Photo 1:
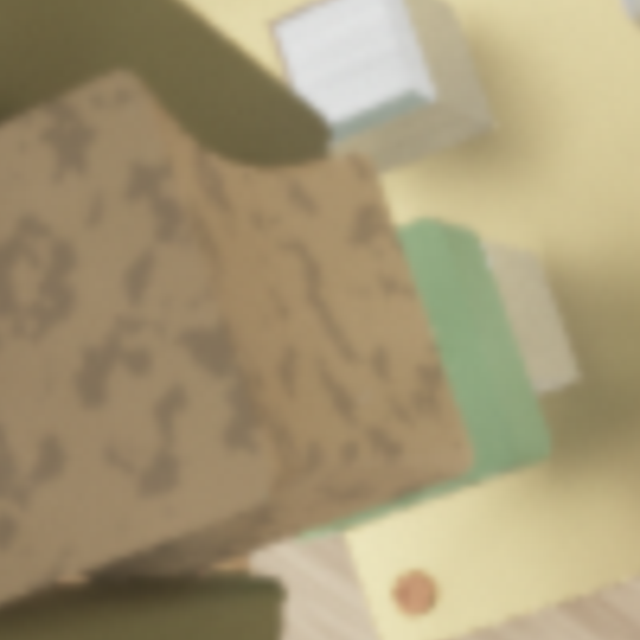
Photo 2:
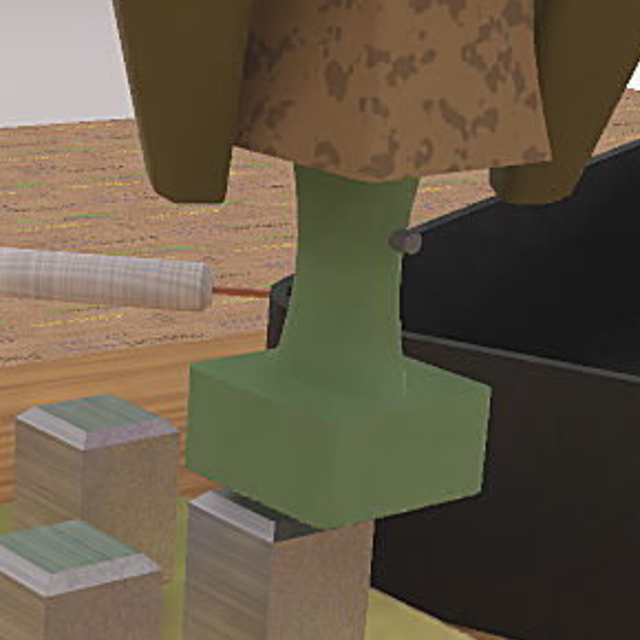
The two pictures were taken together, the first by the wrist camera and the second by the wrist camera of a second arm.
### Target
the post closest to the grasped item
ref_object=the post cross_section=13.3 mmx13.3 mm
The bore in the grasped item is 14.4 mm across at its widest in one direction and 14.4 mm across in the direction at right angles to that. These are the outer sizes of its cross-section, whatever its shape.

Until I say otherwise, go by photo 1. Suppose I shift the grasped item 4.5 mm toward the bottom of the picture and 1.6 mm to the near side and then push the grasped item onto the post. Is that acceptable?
No. That move goes the wrong way. Shift the grasped item 4.5 mm toward the top of the picture and 1.6 mm to the near side. Then slide it straight on.
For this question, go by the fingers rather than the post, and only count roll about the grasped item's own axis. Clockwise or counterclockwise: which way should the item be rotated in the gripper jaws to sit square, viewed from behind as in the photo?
Clockwise
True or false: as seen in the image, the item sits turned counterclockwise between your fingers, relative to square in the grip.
True
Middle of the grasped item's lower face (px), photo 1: [406, 381]
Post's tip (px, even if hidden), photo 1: [434, 332]
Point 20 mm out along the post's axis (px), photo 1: [351, 325]
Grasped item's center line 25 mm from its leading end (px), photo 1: [292, 379]
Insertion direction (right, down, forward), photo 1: [0.31, -0.03, 0.95]
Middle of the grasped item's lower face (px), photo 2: [331, 479]
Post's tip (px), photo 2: [282, 497]
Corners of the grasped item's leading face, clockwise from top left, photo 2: [177, 466], [339, 432], [487, 493], [322, 533]
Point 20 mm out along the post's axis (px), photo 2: [295, 305]
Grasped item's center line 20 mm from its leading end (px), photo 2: [346, 286]
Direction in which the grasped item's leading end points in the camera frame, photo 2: [-0.03, 0.94, 0.34]
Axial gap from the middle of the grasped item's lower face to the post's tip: 2.3 mm
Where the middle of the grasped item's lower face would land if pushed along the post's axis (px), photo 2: [329, 500]
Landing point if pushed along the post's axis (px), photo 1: [414, 381]
